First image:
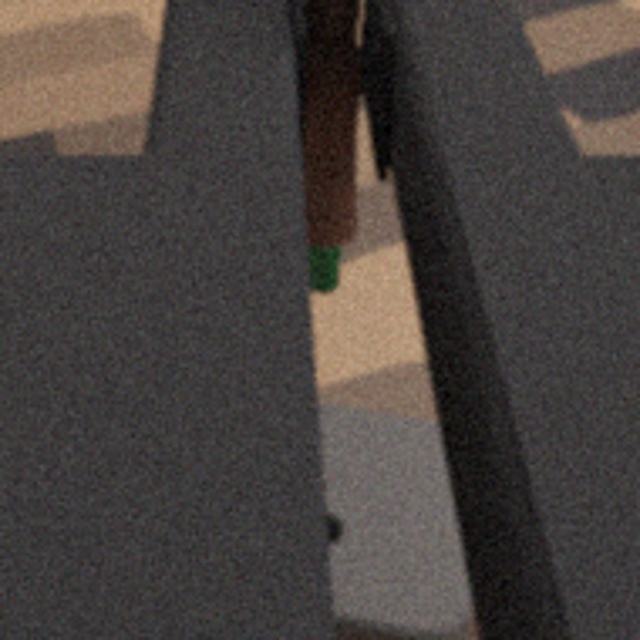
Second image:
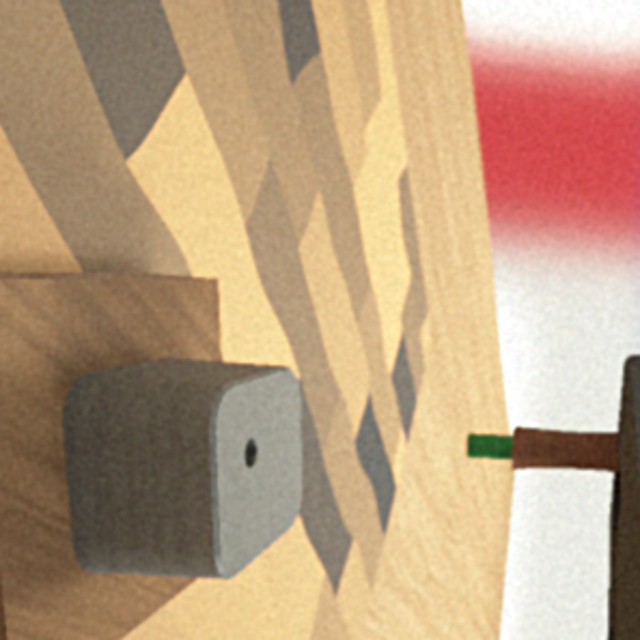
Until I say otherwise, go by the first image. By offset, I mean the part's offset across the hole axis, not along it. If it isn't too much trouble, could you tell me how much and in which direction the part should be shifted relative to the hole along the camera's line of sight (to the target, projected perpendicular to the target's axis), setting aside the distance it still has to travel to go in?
5.5 mm toward the camera
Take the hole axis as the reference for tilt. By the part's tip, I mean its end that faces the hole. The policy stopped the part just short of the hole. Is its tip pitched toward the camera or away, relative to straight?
Its tip is pitched toward the camera.
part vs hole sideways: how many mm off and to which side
1.4 mm, left
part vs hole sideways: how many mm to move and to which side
1.4 mm, right
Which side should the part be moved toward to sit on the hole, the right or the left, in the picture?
right
